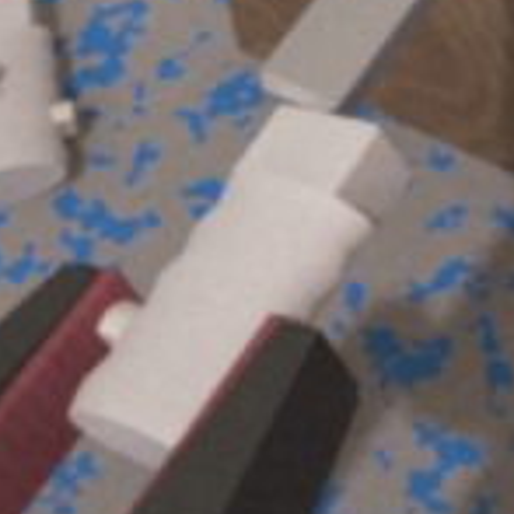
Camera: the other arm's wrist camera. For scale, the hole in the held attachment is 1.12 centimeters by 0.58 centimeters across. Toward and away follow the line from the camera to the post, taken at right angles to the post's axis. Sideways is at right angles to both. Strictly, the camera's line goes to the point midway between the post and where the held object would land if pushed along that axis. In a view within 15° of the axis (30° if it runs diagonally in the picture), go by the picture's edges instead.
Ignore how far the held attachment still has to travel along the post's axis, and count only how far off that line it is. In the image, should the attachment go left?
Yes
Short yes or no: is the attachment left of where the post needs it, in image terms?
No
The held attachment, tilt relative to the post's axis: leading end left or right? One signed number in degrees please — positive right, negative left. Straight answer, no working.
-1.2
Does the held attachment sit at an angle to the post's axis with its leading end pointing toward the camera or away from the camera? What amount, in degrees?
toward, 1.8 deg
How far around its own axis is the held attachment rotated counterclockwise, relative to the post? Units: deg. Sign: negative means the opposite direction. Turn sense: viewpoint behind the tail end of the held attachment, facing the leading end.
22.5
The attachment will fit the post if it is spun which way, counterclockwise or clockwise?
clockwise
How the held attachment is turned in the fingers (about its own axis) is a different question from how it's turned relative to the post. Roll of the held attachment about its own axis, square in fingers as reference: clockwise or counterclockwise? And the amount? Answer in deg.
0.0 deg
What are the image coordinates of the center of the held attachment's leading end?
(347, 138)
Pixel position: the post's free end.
(294, 108)
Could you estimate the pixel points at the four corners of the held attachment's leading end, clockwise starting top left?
(279, 101), (379, 123), (416, 176), (316, 153)
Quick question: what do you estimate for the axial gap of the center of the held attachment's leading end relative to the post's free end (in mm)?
0.4 mm
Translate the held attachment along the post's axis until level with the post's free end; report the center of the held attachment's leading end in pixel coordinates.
(349, 136)
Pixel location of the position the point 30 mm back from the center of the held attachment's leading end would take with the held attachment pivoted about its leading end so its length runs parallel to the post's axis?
(185, 365)
